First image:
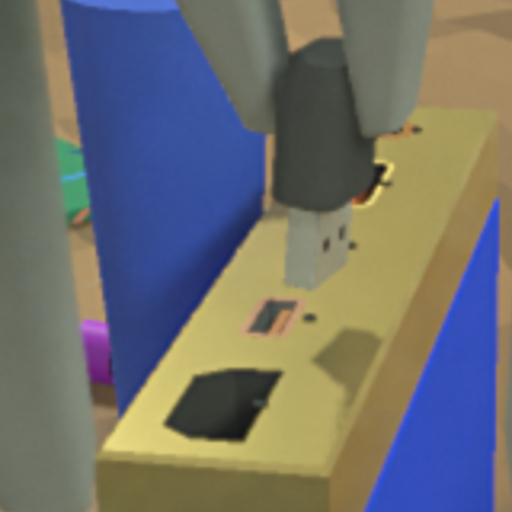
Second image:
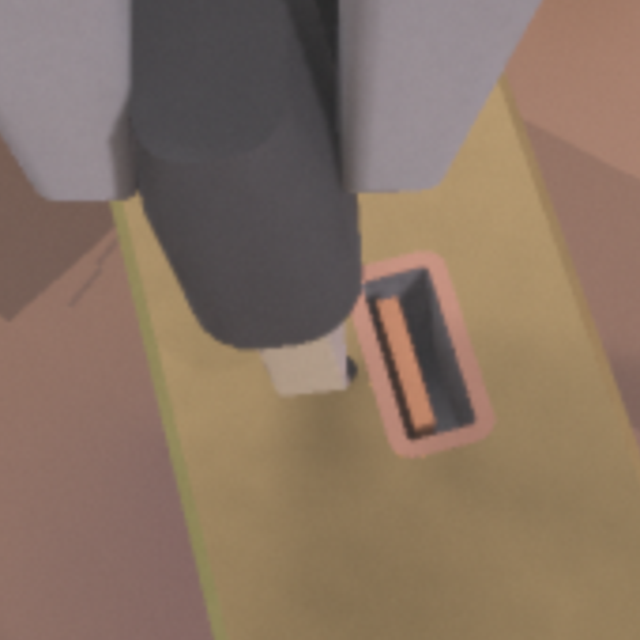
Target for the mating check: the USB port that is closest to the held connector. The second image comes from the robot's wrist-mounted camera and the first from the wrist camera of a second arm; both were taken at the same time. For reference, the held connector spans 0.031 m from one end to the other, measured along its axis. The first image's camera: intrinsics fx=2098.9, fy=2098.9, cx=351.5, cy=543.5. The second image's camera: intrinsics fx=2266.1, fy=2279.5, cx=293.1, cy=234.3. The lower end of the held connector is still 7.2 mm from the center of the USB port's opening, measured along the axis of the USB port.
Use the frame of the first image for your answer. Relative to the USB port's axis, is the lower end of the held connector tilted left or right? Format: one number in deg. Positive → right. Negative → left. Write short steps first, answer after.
Lower end at (315, 274)
30 mm back along its center line: (332, 59)
If it were straight, that would be at (310, 58)
The difference has a component of 21.7 px right
At about 7.68 px/mm, that's 21.7 / 7.68 = 2.8 mm
Its top leans asin(2.8 / 30) = 5° that way, so its lower end points left
So: -5
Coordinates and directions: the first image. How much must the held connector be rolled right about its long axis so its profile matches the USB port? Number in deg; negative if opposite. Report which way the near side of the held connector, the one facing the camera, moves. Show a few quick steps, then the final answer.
Across its lower end, its midline runs from (301, 271) to (330, 278)
Matched to the USB port, that would run from (299, 272) to (331, 277)
So it's rolled about 12° left
So: 12
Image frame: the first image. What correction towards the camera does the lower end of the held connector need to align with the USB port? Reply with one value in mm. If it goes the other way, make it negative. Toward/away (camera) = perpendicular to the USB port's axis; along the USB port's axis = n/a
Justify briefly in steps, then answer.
The first image: lower end at (315, 274), USB port at (273, 317)
The second image: lower end at (308, 308), USB port at (418, 352)
Let g be the gap along the axis, d the offset away from the first image's camera, and s the offset to the right in the first image
s ≈ 6.1 mm
In the first image it looks 5.6 mm out along the axis: 0.92 g + 0.38 d = 5.6
In the second image it looks 3.3 mm out along the axis: 0.45 g - 0.81 d - 0.37 s = 3.3
Solving: g = 7.3 mm, d = -2.8 mm
So: -2.8
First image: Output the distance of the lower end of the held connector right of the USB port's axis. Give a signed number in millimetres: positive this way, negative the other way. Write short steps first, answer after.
Lower end at (315, 274), USB port at (273, 317)
Gap along the axis ≈ 7.2 mm
Pushed straight in, it lands at (317, 323)
Its miss has a component of 43.7 px right
Scale that way ≈ 7.18 px/mm
Offset = 43.7 / 7.18 = 6.1 mm
So: 6.1
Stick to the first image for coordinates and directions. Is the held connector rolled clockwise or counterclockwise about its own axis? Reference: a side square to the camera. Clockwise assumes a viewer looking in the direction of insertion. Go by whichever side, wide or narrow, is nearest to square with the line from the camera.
Clockwise
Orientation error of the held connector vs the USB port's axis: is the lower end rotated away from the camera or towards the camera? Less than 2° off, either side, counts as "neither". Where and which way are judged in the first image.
neither
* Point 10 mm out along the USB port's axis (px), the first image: (270, 249)
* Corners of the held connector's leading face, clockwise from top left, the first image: (282, 285), (318, 257), (348, 264), (313, 292)
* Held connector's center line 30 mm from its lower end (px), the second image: (212, 55)
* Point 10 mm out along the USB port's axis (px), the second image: (412, 279)
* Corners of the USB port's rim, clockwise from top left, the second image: (360, 282), (427, 265), (478, 424), (407, 442)
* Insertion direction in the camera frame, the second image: [0.08, 0.50, 0.86]
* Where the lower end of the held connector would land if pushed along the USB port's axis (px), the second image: (317, 359)
